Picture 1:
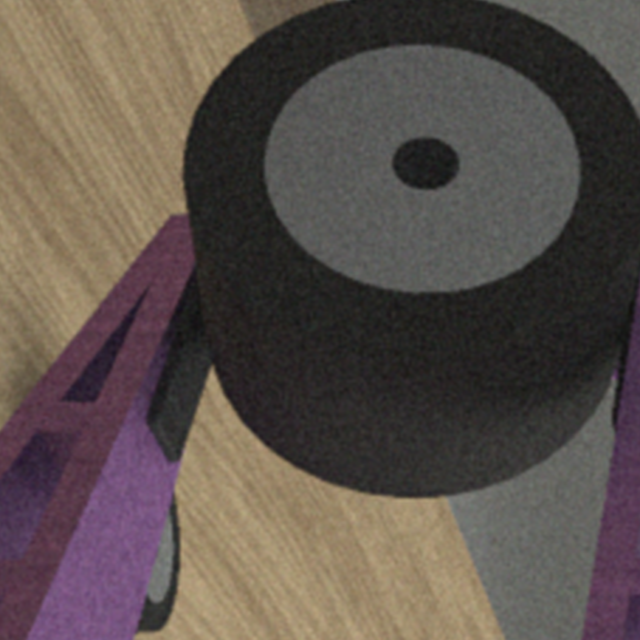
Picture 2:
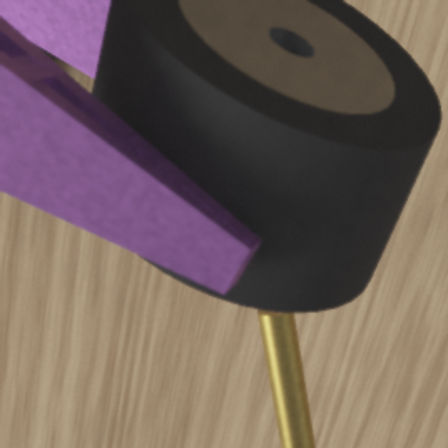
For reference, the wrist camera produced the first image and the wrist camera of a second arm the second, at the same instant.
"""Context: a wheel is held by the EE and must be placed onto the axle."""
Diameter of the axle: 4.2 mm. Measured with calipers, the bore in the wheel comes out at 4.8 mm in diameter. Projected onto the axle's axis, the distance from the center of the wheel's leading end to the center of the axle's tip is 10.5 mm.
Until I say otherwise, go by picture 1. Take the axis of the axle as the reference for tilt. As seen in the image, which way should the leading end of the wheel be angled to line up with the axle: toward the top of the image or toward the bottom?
top
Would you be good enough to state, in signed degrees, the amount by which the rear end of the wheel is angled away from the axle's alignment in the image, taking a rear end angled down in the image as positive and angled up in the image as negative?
-29.9°
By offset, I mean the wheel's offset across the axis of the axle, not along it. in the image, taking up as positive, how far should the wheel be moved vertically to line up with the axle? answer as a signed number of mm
+3 mm
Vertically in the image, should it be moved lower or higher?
Higher
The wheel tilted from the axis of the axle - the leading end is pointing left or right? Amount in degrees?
13.1° left
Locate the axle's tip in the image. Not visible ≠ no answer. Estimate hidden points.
(462, 287)
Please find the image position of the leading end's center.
(421, 320)
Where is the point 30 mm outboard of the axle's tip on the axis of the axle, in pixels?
(360, 268)
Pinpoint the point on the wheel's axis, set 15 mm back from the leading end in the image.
(424, 215)
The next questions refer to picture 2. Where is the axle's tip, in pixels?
(275, 310)
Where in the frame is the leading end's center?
(234, 217)
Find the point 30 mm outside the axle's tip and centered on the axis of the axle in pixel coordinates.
(226, 23)
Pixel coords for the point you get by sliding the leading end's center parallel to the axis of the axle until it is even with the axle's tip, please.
(250, 308)
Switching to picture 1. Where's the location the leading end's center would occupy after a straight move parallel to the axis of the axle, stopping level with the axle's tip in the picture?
(452, 323)
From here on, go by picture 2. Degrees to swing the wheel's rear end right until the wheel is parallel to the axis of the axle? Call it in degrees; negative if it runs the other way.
-23.7
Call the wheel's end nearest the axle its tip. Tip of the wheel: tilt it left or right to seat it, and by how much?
Right by 23.7°
